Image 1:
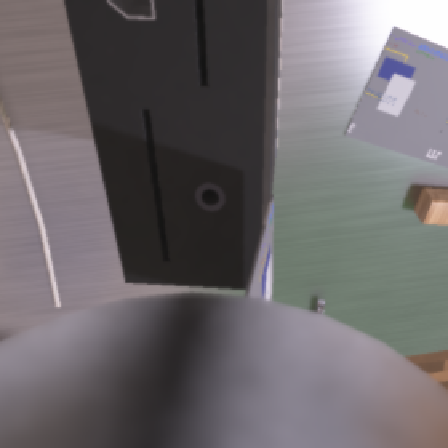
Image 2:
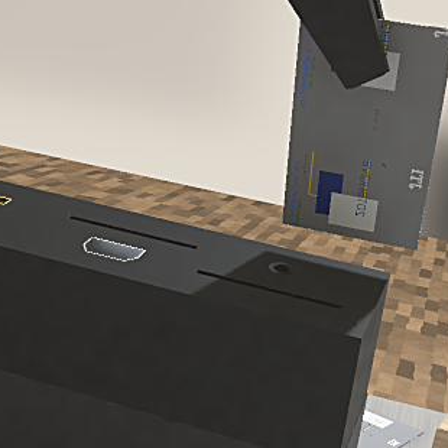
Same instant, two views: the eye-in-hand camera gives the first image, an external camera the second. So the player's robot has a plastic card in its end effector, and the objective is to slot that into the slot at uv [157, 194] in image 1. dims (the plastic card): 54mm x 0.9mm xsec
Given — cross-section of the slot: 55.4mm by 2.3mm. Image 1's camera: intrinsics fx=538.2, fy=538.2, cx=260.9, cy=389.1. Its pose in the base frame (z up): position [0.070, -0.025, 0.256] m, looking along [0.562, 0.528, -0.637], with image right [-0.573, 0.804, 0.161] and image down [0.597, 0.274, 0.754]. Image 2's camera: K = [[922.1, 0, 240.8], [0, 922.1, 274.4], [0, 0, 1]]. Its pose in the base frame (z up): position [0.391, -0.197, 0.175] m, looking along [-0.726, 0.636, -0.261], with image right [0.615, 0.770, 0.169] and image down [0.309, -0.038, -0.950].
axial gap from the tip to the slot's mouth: 9.2 mm
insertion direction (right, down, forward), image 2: [-0.10, 0.88, 0.46]
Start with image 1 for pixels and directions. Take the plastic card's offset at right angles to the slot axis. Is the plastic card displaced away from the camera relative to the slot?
Yes
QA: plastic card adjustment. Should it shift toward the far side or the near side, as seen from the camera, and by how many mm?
Near side, 10.3 mm
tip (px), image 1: [271, 265]
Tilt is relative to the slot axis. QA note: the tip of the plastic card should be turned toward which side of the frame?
Left
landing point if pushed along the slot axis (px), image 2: [345, 257]
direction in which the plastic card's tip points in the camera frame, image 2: [-0.05, 0.85, 0.52]
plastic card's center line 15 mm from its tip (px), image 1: [265, 291]
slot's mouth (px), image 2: [267, 288]
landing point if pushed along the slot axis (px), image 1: [272, 250]
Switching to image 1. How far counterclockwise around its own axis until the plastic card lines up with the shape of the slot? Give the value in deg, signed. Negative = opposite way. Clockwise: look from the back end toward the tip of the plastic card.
-1
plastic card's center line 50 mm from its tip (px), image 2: [364, 117]
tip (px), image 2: [348, 236]
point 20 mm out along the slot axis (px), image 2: [274, 239]
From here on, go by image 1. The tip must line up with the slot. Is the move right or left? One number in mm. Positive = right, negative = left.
-43.6
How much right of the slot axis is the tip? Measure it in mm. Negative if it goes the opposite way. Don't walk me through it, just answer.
43.6
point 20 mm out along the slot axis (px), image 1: [145, 227]
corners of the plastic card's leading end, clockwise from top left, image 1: [270, 198], [273, 198], [271, 320], [269, 320]
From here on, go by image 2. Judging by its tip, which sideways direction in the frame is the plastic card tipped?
Right
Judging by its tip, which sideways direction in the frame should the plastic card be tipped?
Left
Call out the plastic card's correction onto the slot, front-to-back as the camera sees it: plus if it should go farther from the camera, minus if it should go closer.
-35.6 mm
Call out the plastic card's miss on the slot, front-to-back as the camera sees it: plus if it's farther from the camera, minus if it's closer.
+35.6 mm
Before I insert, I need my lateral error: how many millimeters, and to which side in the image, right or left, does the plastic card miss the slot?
27.2 mm, right
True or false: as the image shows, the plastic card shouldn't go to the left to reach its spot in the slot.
False
